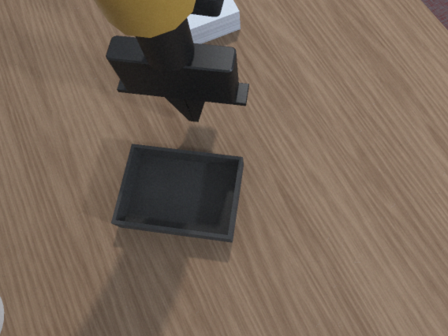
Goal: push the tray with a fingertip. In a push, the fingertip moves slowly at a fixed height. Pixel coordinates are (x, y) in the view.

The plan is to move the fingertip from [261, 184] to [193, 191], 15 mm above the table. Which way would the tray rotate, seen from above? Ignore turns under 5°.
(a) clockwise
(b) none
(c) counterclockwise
b
